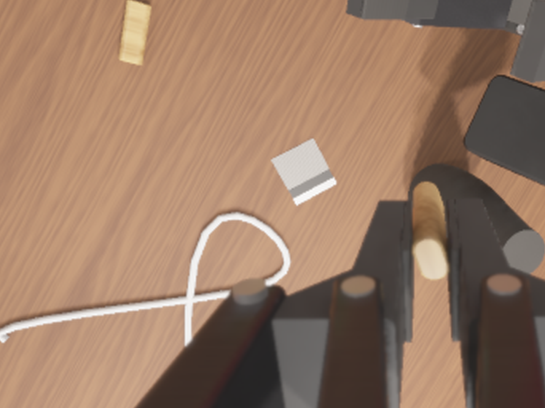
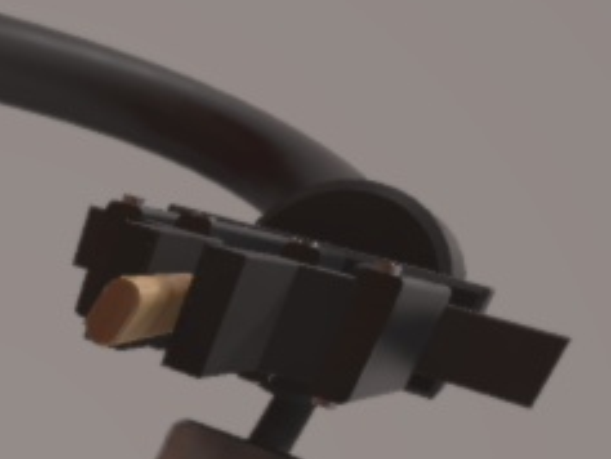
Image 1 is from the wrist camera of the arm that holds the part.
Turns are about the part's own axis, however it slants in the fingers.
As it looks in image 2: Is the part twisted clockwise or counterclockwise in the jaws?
Clockwise
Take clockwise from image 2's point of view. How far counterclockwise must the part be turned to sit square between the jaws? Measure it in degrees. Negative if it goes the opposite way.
17
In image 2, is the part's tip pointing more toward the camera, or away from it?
Toward
